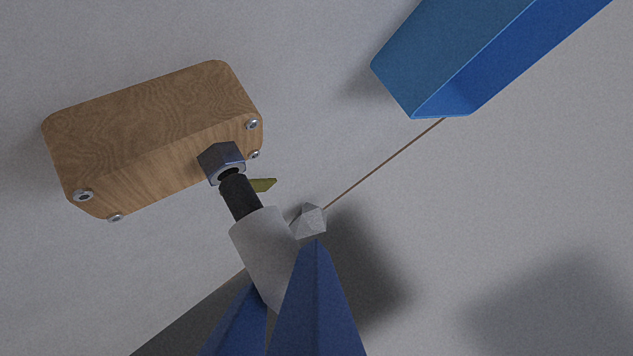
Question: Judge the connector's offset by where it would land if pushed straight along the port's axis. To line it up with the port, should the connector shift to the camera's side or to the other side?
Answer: the other side
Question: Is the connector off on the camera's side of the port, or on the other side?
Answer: the camera's side
